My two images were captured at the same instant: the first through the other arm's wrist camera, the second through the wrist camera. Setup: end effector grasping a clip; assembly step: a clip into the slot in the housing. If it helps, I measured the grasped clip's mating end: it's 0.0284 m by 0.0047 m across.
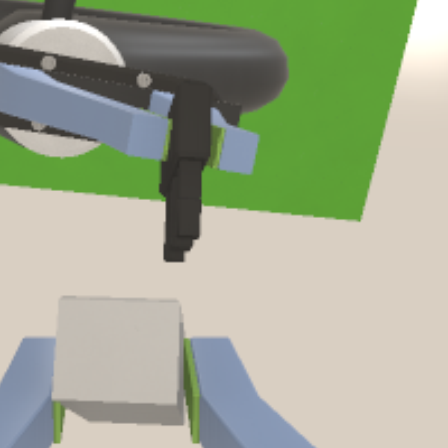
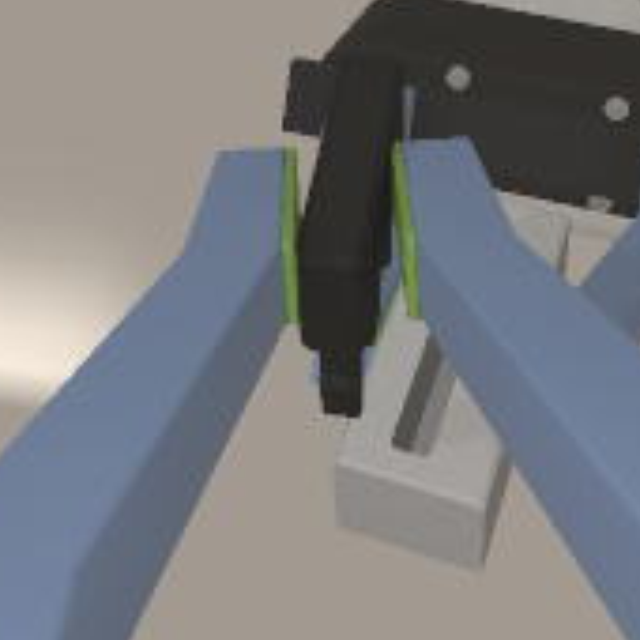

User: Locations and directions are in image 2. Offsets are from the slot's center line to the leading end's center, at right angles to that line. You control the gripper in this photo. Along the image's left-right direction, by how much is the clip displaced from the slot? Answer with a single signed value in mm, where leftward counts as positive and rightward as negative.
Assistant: +11 mm
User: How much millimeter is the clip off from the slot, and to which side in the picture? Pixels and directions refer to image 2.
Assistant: 11 mm to the left
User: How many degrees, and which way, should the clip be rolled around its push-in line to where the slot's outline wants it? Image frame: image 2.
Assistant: 9° clockwise.
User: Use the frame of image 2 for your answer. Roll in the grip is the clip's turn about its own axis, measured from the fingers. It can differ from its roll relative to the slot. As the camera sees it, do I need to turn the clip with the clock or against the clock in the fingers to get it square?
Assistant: against
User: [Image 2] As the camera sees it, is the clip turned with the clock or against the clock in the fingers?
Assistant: with
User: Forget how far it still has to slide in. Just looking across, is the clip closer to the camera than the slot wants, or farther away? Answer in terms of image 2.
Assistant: closer
